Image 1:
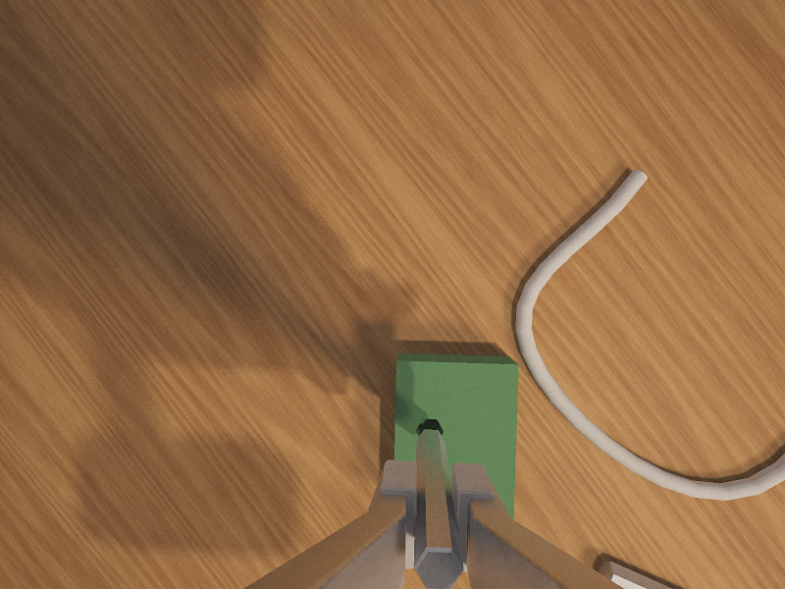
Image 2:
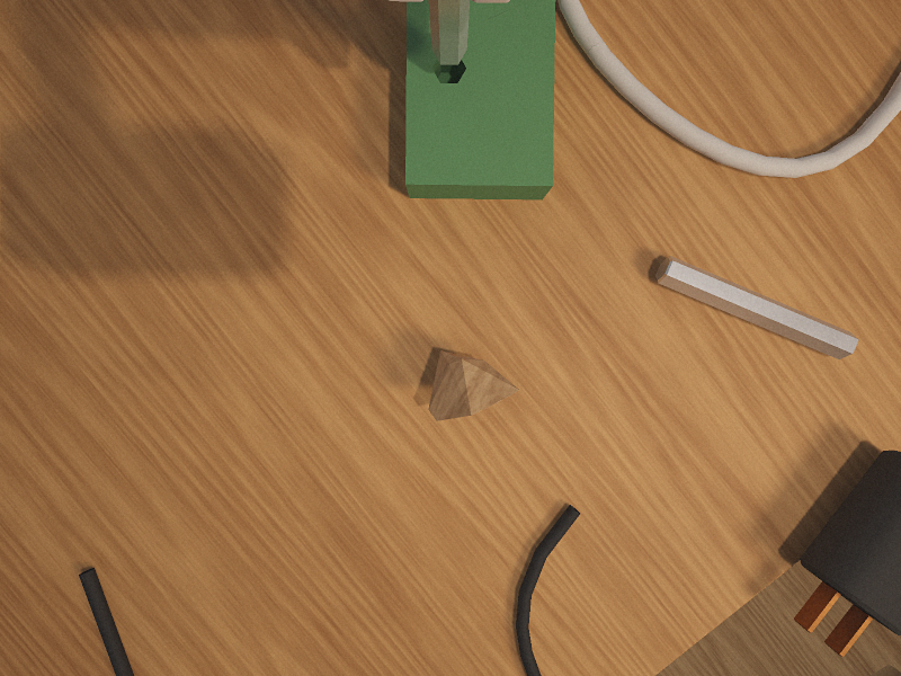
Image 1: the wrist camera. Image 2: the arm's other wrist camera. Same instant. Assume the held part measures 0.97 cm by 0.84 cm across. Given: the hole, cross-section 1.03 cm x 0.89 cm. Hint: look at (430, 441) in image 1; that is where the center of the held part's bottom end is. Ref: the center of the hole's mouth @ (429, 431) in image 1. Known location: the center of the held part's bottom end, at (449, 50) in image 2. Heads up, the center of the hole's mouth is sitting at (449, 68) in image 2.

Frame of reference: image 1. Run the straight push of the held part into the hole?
Yes. It's lined up and straight, so slide it straight in.
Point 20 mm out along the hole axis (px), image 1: (431, 453)
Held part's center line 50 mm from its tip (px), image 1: (435, 523)
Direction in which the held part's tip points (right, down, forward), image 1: [0.06, -0.04, 1.00]
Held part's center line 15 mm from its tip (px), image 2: (449, 17)
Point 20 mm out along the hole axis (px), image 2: (449, 27)
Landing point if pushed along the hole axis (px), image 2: (449, 68)
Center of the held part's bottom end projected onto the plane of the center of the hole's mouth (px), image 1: (429, 431)
